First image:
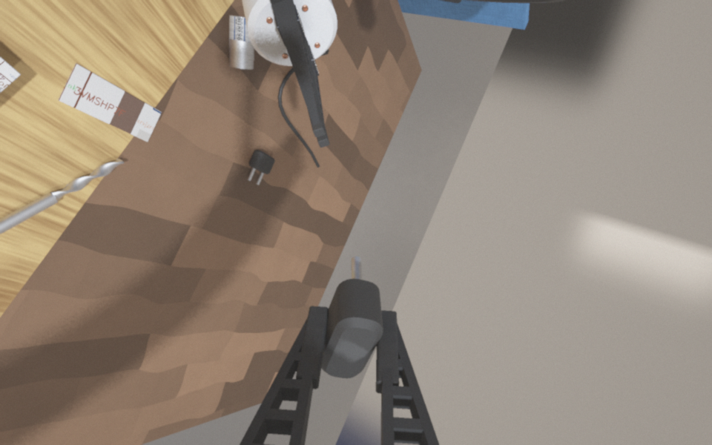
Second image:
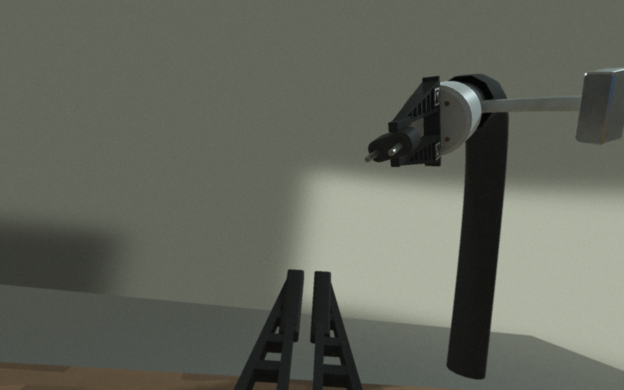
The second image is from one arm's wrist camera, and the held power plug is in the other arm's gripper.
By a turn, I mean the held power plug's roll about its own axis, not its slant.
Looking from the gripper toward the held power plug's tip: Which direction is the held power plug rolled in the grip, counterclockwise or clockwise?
clockwise
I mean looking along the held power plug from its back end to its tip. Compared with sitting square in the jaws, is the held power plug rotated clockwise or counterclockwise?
clockwise
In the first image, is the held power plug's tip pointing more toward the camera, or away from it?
away
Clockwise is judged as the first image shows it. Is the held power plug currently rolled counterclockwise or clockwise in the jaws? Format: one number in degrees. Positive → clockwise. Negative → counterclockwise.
+16
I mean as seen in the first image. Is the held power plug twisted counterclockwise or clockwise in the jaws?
clockwise
